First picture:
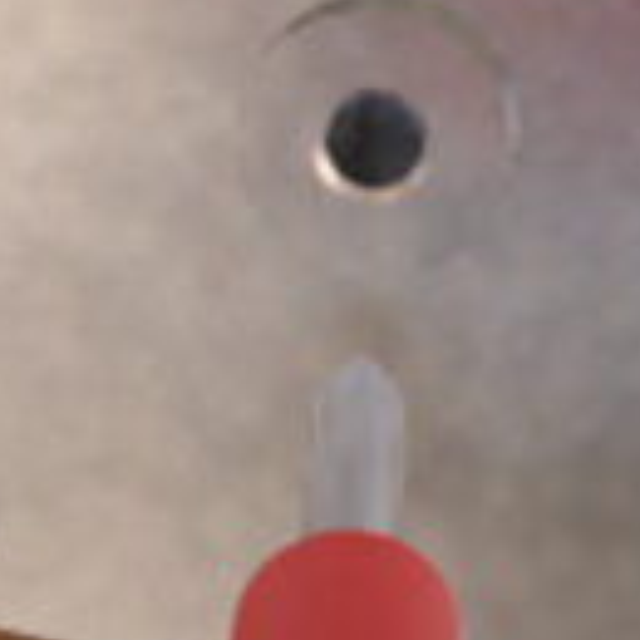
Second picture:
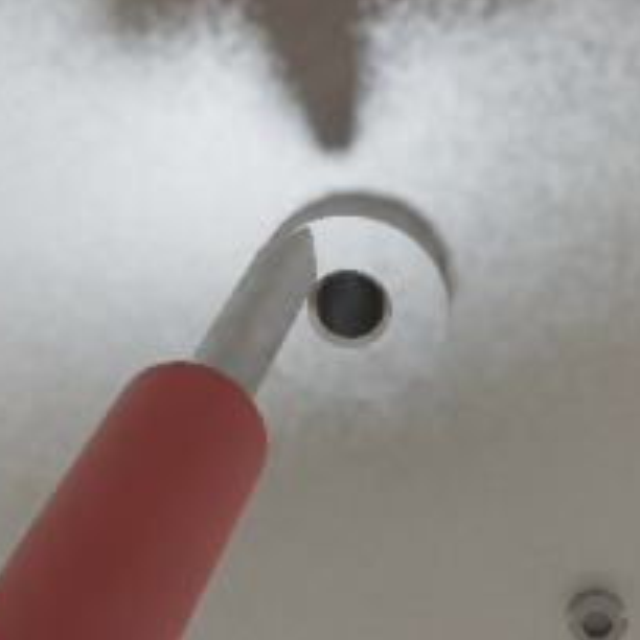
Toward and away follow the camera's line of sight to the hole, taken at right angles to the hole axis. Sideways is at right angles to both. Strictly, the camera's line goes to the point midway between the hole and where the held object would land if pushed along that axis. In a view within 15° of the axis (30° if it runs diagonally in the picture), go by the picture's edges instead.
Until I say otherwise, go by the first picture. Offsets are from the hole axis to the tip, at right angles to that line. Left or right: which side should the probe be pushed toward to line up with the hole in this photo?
left
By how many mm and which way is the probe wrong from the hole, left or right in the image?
4.4 mm right
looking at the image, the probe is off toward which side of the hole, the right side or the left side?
the right side
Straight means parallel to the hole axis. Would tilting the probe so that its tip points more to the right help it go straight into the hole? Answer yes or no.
yes
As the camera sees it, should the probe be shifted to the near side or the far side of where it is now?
the near side
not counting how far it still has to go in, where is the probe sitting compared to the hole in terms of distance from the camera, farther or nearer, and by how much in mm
farther, 8.4 mm
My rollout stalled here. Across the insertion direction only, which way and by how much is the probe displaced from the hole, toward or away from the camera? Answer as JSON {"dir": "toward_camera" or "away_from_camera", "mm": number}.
{"dir": "away_from_camera", "mm": 8.4}
